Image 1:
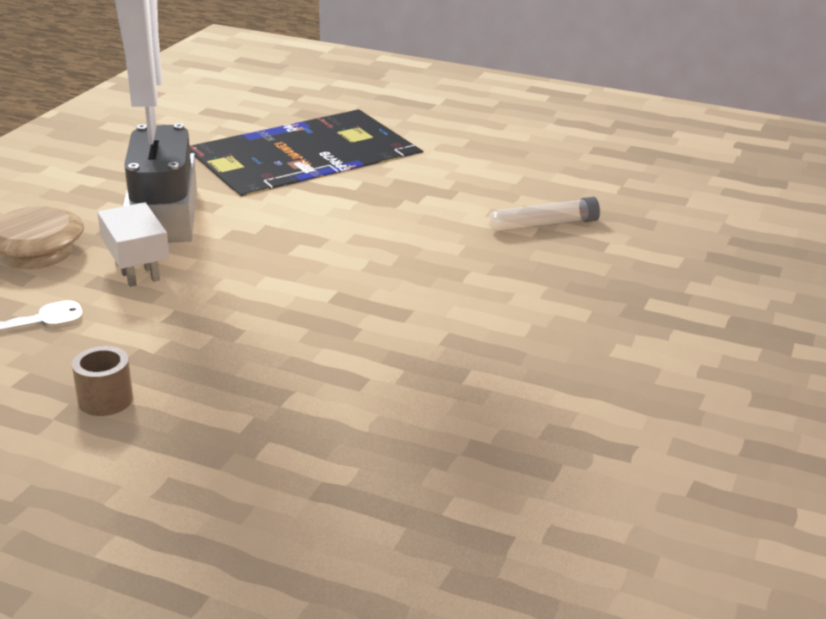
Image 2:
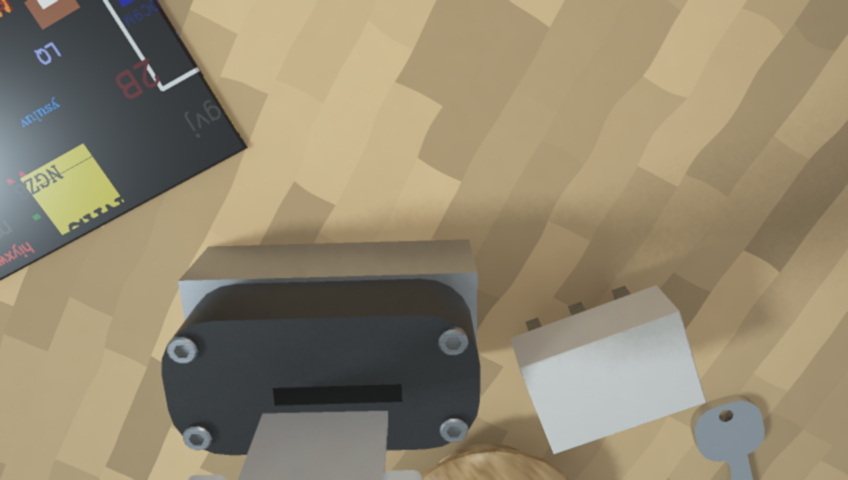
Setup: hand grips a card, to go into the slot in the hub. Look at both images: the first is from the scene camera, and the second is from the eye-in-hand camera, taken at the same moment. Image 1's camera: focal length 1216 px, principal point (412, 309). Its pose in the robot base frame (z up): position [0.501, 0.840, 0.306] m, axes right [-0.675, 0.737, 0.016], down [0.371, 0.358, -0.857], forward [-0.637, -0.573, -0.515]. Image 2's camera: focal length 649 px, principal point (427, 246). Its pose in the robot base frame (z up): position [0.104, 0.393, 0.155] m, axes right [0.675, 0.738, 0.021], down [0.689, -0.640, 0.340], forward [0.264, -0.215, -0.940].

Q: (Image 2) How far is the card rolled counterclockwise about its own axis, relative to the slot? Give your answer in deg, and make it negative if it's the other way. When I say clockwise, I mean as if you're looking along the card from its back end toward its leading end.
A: -1
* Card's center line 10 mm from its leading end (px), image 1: (150, 118)
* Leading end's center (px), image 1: (152, 135)
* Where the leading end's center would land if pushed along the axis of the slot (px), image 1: (154, 148)

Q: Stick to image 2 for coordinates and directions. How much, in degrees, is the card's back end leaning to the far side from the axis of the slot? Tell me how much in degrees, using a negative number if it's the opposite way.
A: 0

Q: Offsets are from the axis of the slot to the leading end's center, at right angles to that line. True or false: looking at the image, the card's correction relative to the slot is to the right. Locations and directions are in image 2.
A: True

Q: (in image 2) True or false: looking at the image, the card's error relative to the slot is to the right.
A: False
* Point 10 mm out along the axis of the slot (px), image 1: (151, 132)
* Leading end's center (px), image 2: (325, 416)

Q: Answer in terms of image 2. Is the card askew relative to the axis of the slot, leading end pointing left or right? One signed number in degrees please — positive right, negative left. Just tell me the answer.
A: 0
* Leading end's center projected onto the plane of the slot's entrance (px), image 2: (330, 394)
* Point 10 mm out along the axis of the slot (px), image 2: (332, 424)
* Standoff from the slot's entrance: 0.7 cm
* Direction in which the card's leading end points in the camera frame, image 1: [-0.02, 0.86, 0.52]
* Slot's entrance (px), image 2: (337, 394)
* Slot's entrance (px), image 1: (153, 149)
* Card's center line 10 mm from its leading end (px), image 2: (318, 449)
